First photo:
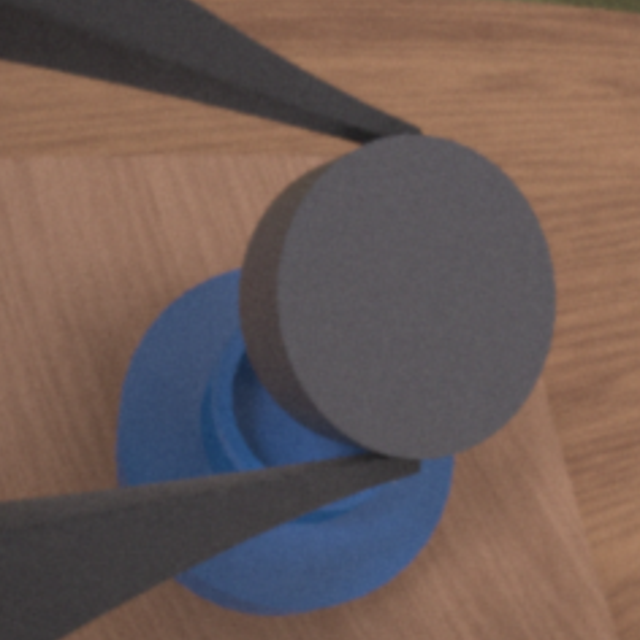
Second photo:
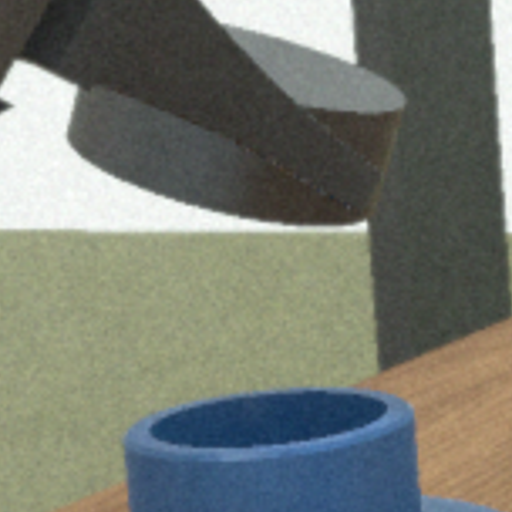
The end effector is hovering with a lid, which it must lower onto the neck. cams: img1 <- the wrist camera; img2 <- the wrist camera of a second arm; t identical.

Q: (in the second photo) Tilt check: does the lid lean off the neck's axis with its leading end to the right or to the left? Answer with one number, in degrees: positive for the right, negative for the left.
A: -19

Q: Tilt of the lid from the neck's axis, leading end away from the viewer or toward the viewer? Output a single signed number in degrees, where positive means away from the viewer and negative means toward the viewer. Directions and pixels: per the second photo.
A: 9

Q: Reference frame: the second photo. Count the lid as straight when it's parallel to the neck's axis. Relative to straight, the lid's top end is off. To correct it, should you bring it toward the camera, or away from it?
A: away

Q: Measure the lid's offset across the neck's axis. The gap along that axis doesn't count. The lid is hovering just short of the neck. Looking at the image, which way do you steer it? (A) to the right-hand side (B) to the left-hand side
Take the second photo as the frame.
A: A

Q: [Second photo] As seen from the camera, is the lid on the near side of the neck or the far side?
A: far

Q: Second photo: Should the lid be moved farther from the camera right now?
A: No
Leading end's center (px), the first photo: [375, 300]
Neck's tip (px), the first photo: [318, 400]
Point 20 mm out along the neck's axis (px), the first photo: [345, 369]
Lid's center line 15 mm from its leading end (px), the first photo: [418, 296]
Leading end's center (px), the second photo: [222, 171]
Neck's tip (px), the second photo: [269, 418]
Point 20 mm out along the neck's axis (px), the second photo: [259, 292]
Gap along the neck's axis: 39 mm
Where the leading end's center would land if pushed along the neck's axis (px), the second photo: [243, 414]
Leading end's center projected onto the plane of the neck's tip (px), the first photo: [316, 371]
